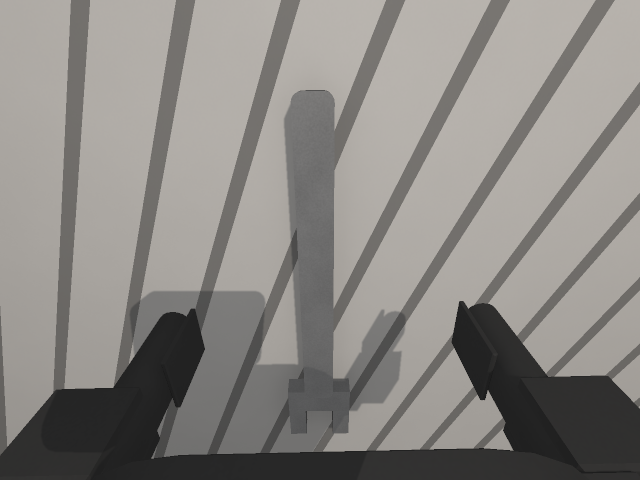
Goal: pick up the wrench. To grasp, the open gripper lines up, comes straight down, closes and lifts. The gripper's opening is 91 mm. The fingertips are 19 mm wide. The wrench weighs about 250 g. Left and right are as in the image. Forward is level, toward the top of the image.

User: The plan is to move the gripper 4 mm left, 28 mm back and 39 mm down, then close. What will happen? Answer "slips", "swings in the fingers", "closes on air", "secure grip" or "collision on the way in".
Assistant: secure grip

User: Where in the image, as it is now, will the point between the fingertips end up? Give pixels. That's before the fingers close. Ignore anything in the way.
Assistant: (317, 316)

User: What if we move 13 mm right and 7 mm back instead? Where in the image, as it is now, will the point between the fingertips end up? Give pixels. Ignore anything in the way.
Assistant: (361, 340)

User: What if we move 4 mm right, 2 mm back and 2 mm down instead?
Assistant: (337, 325)

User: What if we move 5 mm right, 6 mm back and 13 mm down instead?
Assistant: (338, 313)

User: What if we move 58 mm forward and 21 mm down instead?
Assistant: (327, 150)

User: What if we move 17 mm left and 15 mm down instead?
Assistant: (283, 300)
